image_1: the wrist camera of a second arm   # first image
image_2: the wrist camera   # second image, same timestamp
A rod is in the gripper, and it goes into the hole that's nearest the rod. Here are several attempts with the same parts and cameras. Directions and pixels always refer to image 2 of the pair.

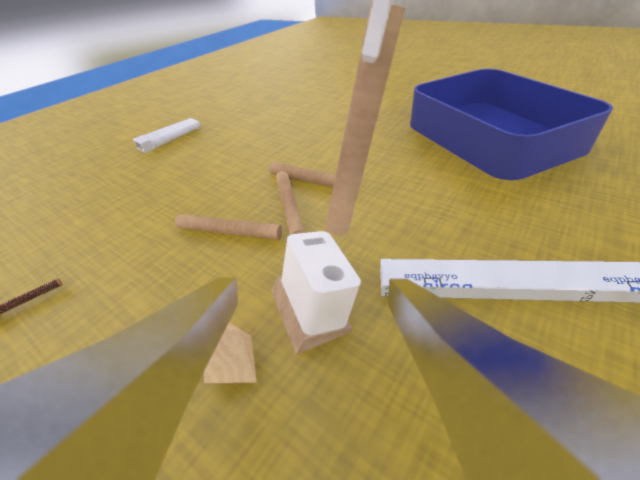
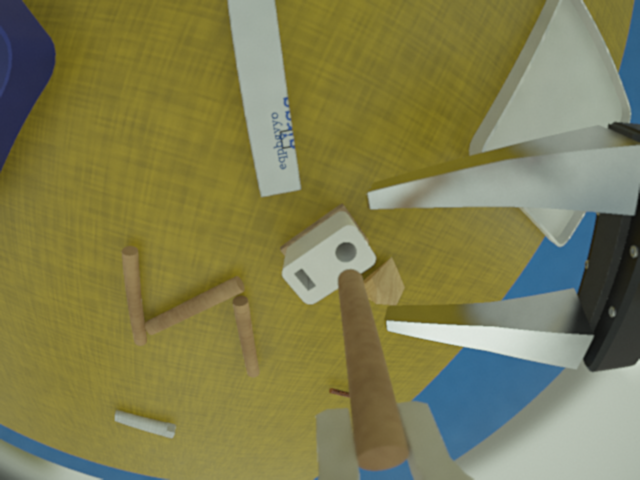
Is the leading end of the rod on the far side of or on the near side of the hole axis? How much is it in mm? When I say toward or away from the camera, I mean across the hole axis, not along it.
3 mm to the far side
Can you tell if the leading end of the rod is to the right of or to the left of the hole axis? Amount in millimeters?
3 mm left

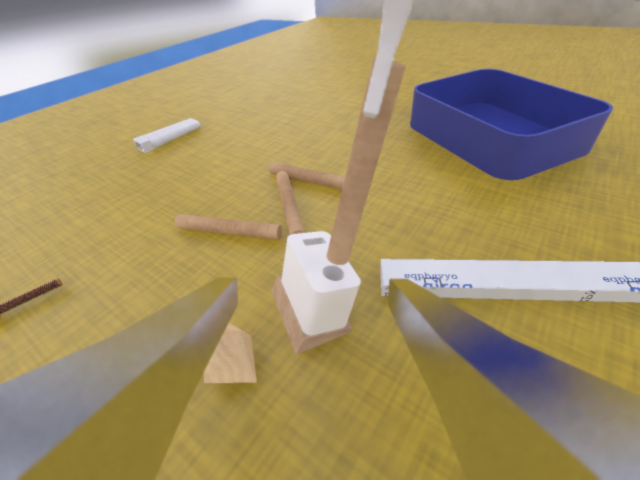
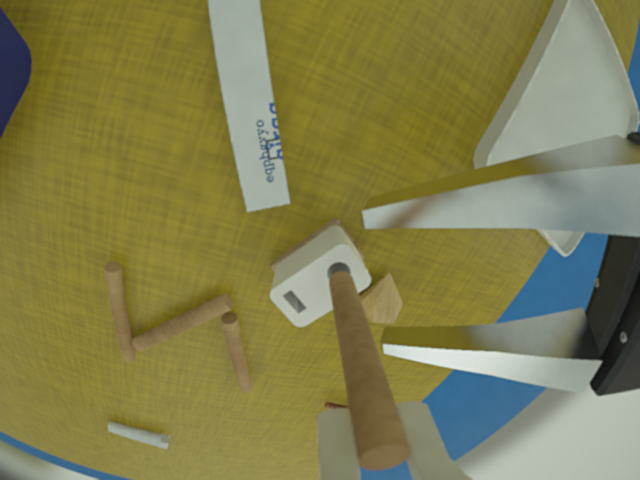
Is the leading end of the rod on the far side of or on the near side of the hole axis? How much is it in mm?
0 mm
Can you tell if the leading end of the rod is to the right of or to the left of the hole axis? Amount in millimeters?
0 mm
